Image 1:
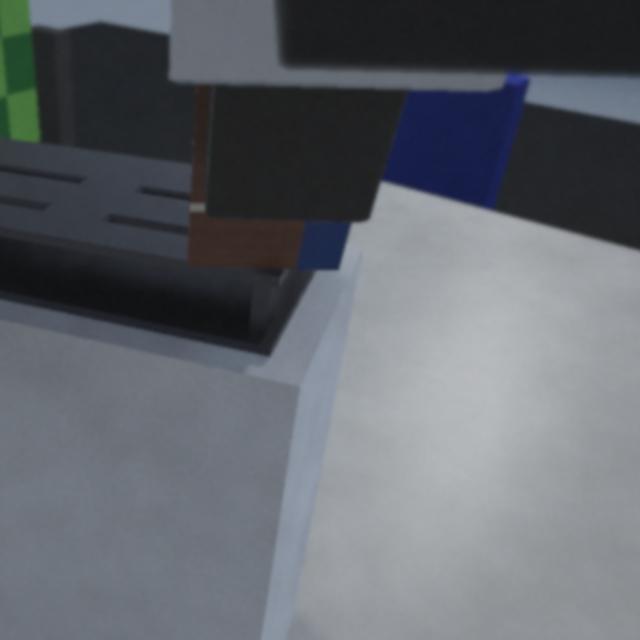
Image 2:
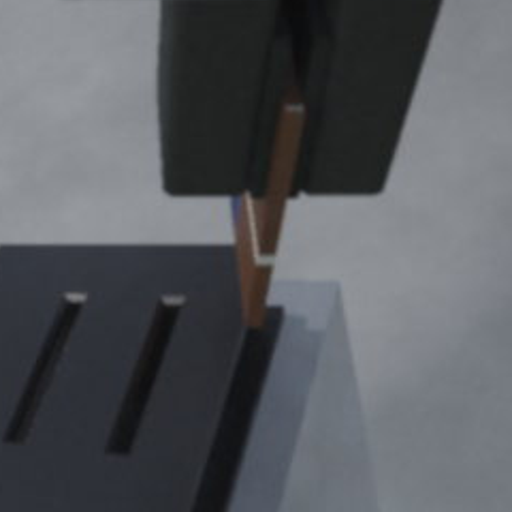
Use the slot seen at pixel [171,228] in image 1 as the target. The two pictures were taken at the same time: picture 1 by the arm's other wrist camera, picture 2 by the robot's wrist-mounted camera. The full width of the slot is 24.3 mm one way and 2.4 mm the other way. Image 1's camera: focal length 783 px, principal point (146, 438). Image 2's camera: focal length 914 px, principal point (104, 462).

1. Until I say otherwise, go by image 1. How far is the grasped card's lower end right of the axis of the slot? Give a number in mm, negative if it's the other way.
15.6

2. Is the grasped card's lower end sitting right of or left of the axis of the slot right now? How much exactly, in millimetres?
right, 15.6 mm

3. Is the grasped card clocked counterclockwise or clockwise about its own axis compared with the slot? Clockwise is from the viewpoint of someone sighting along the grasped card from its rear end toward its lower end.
counterclockwise

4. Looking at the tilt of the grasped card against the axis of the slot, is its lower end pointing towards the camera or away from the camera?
away

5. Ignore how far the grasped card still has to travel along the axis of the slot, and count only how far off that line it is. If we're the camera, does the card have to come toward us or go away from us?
away from us

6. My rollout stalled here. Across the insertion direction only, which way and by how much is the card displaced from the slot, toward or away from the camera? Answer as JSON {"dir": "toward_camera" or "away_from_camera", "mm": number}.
{"dir": "toward_camera", "mm": 13.9}

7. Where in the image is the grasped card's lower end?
(262, 264)

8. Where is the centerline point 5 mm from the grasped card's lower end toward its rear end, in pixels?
(266, 240)

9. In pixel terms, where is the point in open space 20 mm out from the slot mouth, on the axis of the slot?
(174, 108)

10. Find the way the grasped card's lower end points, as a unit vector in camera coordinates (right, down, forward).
[0.00, 0.55, 0.83]

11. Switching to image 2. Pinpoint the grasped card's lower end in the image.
(244, 261)

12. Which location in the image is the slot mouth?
(146, 372)

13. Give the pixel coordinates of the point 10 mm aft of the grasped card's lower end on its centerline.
(254, 203)

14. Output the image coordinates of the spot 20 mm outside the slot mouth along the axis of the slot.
(96, 268)

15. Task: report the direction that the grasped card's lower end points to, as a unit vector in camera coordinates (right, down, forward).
[0.00, 0.55, 0.83]

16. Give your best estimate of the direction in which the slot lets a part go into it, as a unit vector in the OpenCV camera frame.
[0.32, 0.52, 0.79]

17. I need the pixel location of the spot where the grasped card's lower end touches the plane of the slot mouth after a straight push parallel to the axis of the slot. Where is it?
(245, 264)

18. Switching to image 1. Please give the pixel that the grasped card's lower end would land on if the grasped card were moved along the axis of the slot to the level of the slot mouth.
(262, 267)

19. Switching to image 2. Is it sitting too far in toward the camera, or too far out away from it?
Too far out away from it

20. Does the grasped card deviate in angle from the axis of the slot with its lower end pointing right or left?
left
